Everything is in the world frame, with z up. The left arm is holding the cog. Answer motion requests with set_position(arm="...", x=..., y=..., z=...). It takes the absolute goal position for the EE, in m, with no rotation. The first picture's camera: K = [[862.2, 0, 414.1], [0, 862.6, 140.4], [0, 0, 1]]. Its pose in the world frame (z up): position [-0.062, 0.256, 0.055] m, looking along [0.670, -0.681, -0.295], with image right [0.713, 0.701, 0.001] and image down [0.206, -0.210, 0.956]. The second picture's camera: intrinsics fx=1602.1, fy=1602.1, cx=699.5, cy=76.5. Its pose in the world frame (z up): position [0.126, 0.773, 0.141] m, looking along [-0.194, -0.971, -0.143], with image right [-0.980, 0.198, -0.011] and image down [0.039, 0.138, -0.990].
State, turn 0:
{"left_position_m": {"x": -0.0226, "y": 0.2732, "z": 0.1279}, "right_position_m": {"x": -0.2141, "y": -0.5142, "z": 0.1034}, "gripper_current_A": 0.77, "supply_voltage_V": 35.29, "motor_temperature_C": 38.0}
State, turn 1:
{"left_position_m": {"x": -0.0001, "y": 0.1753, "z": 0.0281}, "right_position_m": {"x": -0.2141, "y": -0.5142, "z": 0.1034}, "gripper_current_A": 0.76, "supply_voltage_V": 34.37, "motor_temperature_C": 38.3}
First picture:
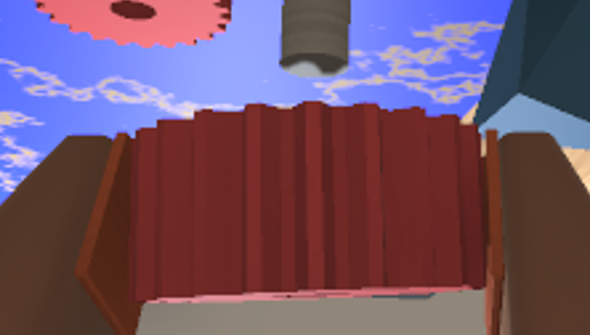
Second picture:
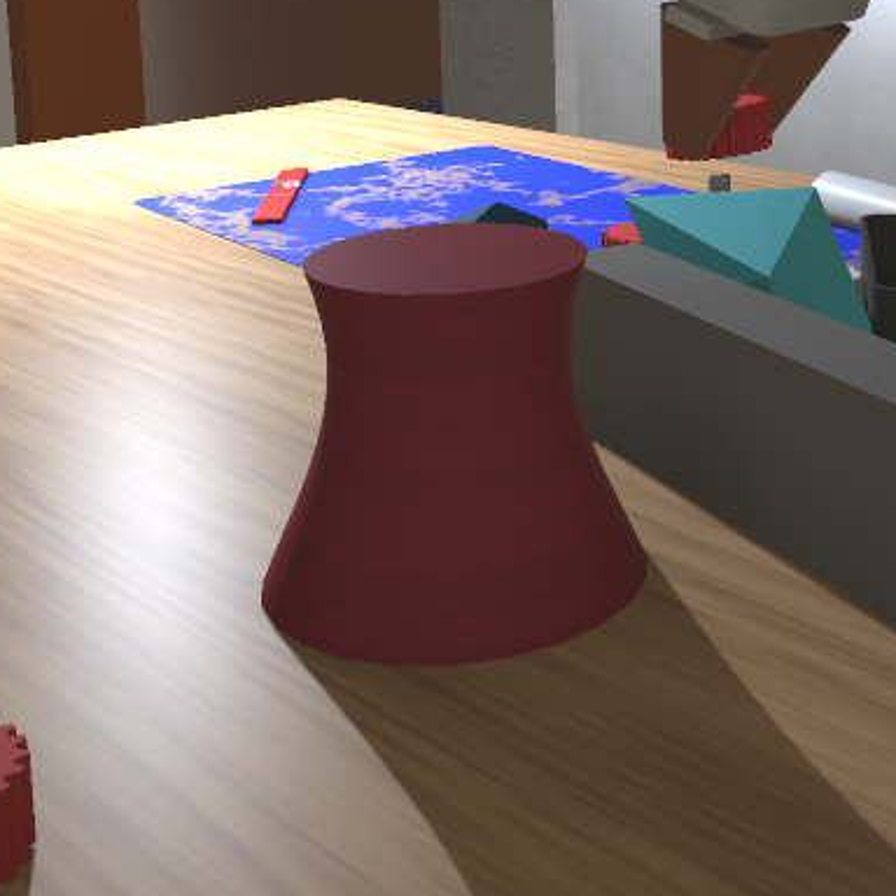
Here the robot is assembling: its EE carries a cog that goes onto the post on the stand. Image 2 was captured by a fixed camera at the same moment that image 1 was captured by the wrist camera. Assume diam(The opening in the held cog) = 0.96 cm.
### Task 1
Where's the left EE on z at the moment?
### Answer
0.0281 m
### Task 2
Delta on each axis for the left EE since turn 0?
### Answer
{"x": 0.0225, "y": -0.0979, "z": -0.0998}
